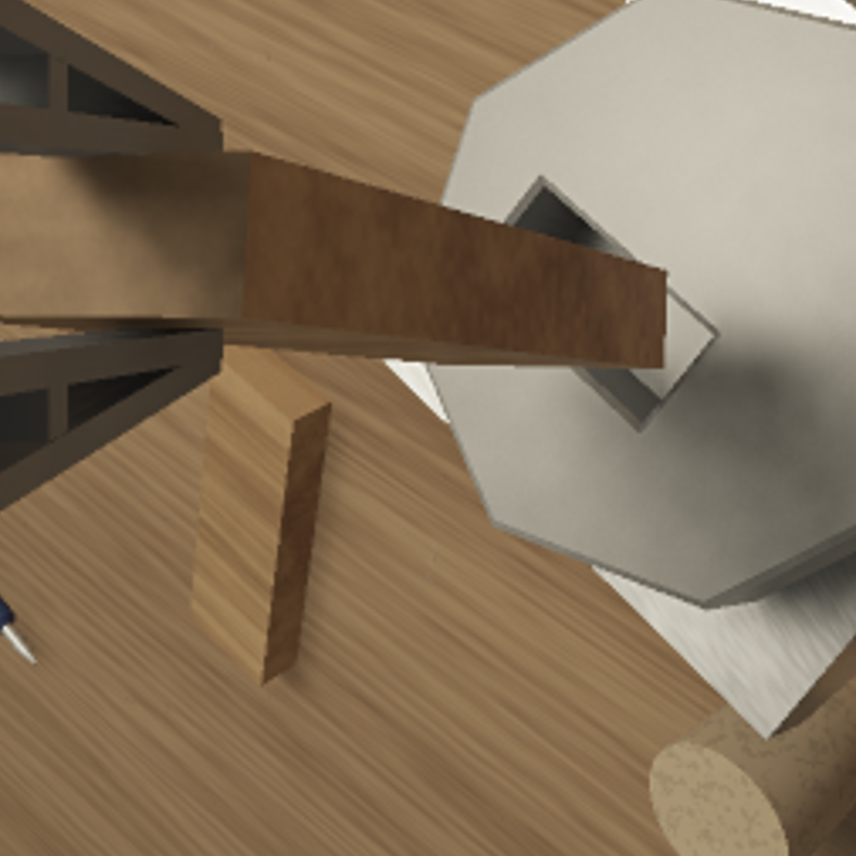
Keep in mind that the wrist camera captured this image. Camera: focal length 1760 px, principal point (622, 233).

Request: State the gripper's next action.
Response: Tilt the gripped insert's rear end 2.2° away from the viewer, pivoting on its tip. Twist it 38.9° clockwise, as seen from its rear end. Move the gripped insert 3.2 mm toward the top of the picture and 6.8 mm away from the viewer. Then guide it straight in.
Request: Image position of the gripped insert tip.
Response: (550, 318)
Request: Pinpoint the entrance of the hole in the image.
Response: (589, 300)
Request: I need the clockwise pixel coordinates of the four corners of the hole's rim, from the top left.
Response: (541, 183), (711, 334), (640, 423), (474, 269)
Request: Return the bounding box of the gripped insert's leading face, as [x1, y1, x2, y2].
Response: [438, 270, 667, 369]
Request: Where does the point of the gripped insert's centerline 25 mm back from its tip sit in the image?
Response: (458, 302)
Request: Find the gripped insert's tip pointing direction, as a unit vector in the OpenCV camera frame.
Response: [0.34, 0.11, 0.93]
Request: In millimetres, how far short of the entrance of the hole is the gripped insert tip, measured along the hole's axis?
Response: 25.4 mm
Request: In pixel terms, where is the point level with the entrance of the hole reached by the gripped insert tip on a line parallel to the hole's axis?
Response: (630, 336)
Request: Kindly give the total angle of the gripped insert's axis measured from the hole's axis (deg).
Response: 2.4
